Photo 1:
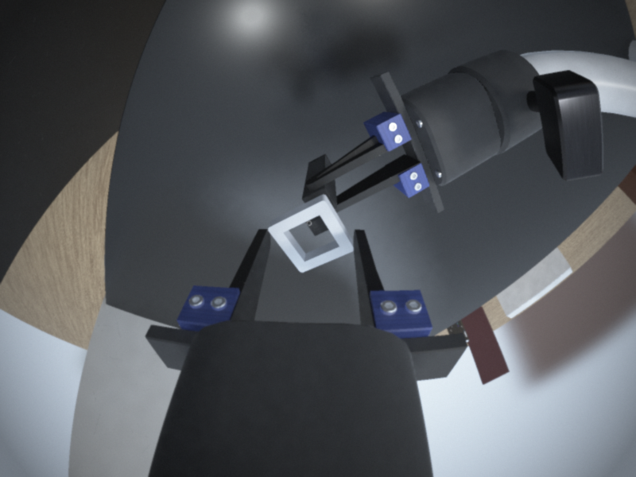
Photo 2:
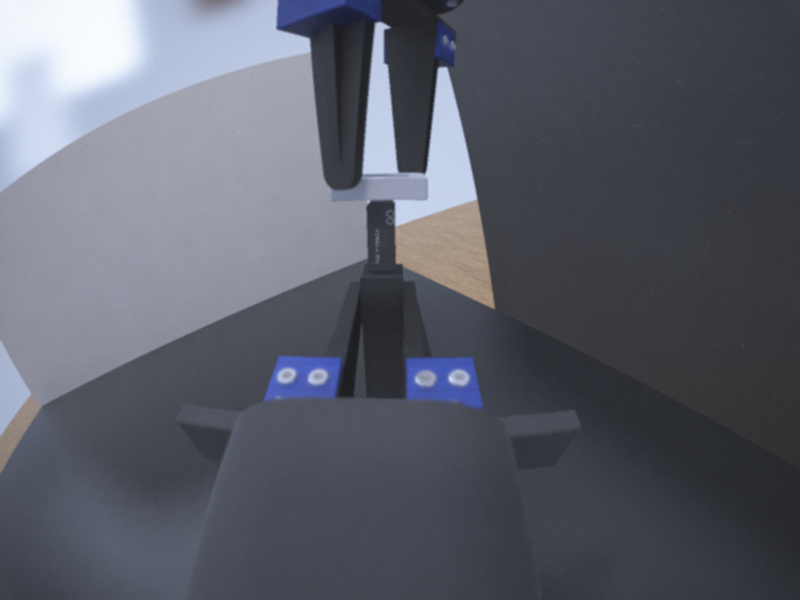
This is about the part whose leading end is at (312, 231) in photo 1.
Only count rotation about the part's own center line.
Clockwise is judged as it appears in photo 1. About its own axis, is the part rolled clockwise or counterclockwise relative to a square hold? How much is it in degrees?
29 degrees counterclockwise
